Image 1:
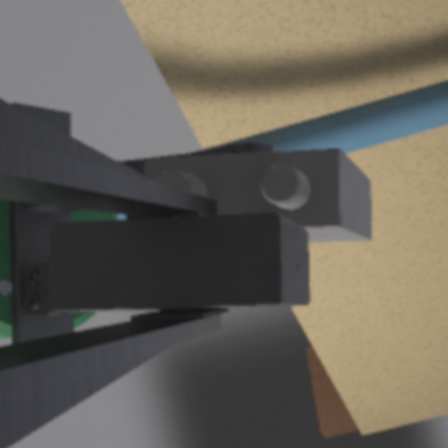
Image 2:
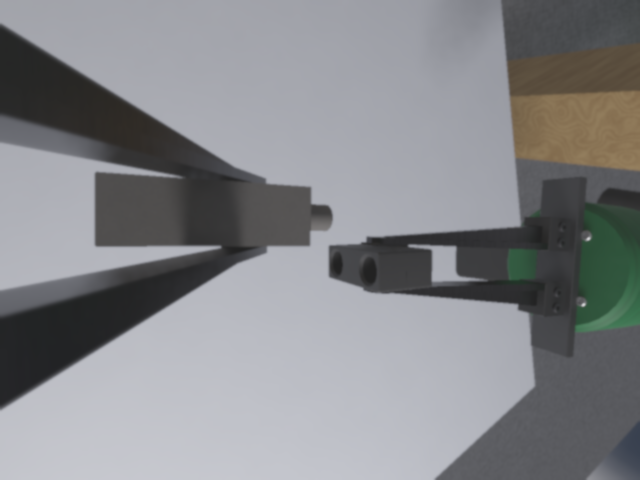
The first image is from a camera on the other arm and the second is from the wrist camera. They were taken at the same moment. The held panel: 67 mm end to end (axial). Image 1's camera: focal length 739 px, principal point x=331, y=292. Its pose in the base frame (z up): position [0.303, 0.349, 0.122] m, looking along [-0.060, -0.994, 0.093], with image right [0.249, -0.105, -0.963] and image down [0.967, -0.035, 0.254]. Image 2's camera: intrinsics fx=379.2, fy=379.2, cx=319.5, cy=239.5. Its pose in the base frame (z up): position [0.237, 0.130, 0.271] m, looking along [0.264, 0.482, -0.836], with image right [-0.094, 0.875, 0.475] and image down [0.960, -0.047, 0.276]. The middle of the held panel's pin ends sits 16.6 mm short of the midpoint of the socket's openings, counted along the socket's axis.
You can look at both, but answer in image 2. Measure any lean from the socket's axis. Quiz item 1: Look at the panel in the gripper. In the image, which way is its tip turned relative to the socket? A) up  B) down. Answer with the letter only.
B
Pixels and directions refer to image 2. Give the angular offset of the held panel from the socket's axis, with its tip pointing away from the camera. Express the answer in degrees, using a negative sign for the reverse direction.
-1.4
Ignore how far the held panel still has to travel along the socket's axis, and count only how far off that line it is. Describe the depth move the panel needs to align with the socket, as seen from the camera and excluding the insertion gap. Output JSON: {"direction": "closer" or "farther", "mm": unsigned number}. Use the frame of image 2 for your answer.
{"direction": "farther", "mm": 3.3}
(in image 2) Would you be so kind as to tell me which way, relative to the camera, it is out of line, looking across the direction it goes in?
Toward the camera
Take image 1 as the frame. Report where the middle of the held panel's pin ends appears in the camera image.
x=225, y=186
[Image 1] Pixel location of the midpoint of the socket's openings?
x=210, y=270
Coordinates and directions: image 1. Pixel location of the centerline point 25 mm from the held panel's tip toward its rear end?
x=257, y=199
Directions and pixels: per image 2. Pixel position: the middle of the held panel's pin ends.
x=313, y=218
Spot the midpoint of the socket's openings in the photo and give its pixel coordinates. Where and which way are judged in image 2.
x=350, y=266
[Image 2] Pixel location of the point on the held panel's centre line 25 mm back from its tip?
x=245, y=216
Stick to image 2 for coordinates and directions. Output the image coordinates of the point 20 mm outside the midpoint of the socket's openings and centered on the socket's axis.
x=303, y=269
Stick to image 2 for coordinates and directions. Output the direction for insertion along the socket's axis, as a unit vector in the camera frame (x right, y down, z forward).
[0.90, -0.03, 0.44]
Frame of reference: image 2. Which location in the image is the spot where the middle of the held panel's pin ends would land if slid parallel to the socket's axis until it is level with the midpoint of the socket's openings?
x=352, y=218
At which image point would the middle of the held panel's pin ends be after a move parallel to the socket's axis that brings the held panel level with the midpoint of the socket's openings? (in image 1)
x=199, y=172
